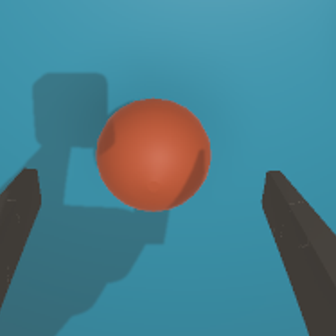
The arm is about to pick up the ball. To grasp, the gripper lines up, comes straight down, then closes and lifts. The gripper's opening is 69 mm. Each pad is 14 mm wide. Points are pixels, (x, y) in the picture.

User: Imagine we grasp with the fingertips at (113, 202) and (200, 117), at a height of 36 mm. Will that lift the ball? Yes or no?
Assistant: Yes
